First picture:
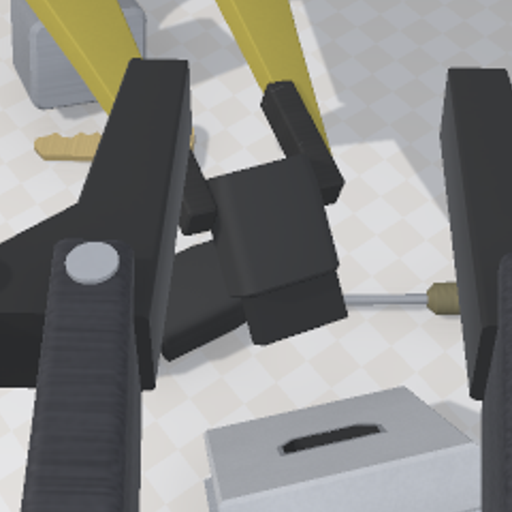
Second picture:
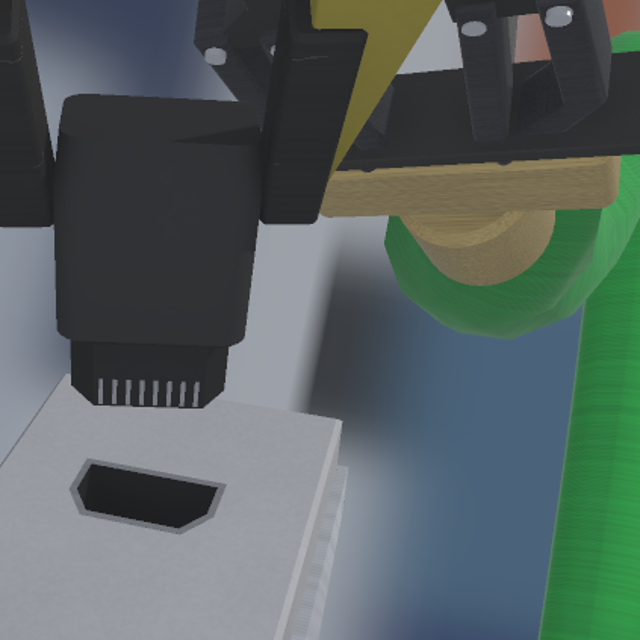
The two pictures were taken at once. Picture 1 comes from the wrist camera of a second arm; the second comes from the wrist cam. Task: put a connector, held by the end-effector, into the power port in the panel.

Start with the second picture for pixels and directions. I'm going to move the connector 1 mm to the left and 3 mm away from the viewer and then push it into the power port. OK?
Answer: Not yet. Swing the connector's rear end 3° to the left and 2° away from the viewer, pivoting on its leading end. Twist it 18° clockwise, as seen from its rear end. Then make that move, and guide it straight in.
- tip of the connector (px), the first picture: (297, 331)
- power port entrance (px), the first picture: (329, 437)
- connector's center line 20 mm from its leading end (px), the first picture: (270, 229)
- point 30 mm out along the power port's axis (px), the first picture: (299, 281)
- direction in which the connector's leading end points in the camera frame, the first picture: [0.26, 0.97, -0.02]
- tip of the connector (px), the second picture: (147, 384)
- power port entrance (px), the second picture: (143, 496)
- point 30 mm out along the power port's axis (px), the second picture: (136, 302)
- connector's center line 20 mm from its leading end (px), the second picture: (155, 233)
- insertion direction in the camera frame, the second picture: [0.00, 0.78, 0.62]
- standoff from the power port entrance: 20 mm
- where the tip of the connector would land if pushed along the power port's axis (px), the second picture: (151, 512)
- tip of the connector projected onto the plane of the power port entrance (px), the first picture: (317, 436)

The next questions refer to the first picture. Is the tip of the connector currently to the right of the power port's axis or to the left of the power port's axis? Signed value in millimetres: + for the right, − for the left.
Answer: -2

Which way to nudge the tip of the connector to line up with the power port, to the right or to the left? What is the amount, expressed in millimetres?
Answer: 2 mm right
